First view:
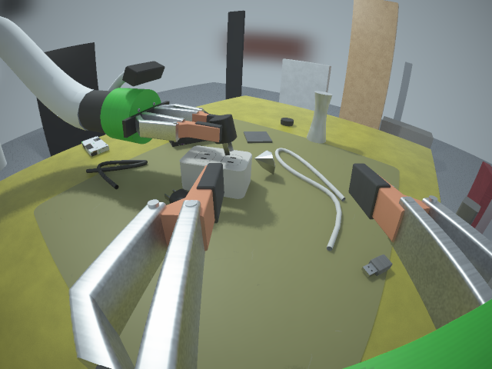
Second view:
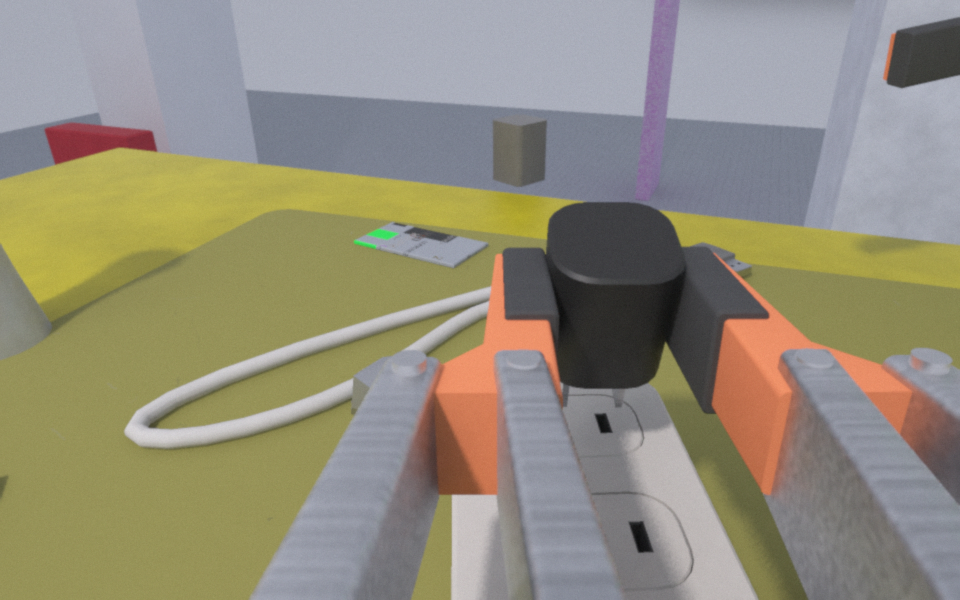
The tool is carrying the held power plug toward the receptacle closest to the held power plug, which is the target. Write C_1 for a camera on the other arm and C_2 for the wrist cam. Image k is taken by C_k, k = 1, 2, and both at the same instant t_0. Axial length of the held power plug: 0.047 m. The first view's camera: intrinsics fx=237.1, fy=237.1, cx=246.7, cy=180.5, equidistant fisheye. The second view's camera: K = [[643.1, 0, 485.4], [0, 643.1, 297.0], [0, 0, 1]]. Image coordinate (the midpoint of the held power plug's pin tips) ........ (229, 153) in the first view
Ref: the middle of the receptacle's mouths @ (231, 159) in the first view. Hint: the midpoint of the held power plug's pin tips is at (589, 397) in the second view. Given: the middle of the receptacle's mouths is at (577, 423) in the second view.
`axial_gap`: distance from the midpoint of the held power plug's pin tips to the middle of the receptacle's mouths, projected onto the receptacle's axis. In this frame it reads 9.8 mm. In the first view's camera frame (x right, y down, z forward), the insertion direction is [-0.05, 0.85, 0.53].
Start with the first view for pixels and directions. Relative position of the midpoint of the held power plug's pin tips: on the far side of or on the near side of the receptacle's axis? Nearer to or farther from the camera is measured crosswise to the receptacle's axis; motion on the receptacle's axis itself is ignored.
Near side
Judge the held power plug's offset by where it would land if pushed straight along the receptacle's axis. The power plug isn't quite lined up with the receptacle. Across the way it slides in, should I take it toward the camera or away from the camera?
away
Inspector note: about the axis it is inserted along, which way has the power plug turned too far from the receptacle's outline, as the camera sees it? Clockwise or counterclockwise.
clockwise
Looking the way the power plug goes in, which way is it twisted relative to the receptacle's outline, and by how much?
Clockwise, 3°
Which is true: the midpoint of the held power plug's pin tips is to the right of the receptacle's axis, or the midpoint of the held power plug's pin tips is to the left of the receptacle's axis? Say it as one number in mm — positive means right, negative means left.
-3.1
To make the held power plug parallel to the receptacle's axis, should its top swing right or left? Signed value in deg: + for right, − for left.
14
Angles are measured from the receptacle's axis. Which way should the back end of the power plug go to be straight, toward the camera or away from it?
Toward the camera, by 4°.
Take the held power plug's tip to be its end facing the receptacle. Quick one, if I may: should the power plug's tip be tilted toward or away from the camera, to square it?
Away
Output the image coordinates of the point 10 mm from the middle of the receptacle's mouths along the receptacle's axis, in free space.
(232, 152)
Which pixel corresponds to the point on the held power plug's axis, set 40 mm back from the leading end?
(221, 122)
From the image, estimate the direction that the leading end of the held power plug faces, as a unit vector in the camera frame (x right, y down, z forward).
[0.20, 0.86, 0.46]
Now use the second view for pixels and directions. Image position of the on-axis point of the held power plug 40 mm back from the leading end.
(610, 266)
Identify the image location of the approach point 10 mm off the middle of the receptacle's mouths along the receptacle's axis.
(580, 390)
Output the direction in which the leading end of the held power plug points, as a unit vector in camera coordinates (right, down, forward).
[0.00, 0.75, 0.66]
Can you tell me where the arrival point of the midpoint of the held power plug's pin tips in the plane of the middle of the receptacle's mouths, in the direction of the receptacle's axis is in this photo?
(586, 430)
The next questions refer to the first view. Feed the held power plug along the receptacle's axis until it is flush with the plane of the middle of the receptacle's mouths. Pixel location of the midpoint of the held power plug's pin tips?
(229, 160)
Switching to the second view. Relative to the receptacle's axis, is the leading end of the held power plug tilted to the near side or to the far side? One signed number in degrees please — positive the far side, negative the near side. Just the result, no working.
15
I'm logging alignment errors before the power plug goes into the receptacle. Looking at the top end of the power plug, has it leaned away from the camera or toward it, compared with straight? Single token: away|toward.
toward
